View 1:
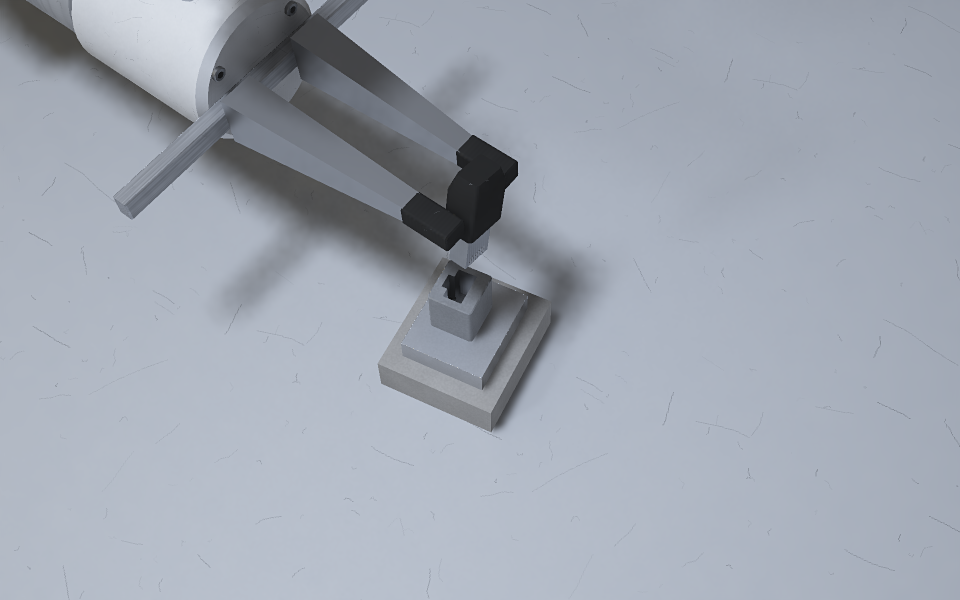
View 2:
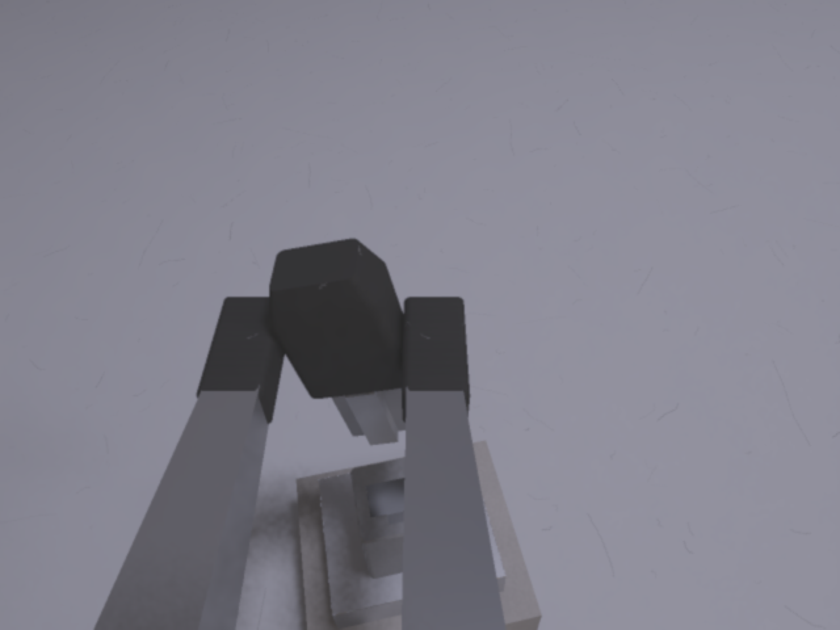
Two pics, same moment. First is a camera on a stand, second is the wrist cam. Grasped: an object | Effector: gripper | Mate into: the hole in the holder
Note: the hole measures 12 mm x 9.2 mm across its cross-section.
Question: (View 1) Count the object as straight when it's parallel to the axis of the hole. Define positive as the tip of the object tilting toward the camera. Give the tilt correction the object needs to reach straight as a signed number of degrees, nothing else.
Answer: -8
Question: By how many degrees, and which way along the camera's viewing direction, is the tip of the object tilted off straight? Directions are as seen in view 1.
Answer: 8° toward the camera
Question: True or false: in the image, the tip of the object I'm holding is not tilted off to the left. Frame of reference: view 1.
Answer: False
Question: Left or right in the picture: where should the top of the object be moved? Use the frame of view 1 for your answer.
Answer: Left
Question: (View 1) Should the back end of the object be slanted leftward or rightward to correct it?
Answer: It should be slanted leftward.
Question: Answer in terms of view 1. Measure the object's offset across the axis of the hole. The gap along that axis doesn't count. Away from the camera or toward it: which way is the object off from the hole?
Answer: toward
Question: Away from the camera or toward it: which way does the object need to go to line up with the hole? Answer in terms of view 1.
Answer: away
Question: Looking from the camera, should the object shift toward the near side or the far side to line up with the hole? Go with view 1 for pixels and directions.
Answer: Far side
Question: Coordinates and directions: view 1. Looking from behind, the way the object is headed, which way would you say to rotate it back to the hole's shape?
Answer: Counterclockwise.
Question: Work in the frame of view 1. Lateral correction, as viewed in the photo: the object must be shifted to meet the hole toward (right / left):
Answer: Left
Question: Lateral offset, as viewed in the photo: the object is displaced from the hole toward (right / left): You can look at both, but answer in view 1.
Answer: Right
